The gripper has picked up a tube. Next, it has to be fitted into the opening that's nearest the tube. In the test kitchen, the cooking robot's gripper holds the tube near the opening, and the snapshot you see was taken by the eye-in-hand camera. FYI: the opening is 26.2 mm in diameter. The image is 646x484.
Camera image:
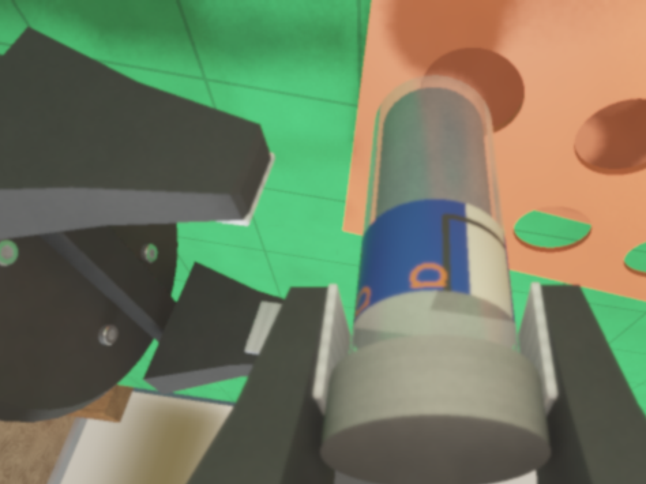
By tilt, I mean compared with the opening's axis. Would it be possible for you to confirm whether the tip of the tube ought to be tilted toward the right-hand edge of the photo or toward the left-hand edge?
It ought to be tilted toward the right-hand edge.
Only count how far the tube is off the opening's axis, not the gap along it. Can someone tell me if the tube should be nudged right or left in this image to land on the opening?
It should be nudged right.
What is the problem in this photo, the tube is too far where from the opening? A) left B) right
A
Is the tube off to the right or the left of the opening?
It's off to the left.
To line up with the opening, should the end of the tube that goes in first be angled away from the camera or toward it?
toward
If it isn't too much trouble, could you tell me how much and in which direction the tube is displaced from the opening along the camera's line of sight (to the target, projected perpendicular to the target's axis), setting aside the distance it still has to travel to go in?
8.0 mm toward the camera
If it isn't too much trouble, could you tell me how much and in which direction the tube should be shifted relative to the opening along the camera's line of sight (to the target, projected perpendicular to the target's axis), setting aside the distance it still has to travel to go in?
8.0 mm away from the camera
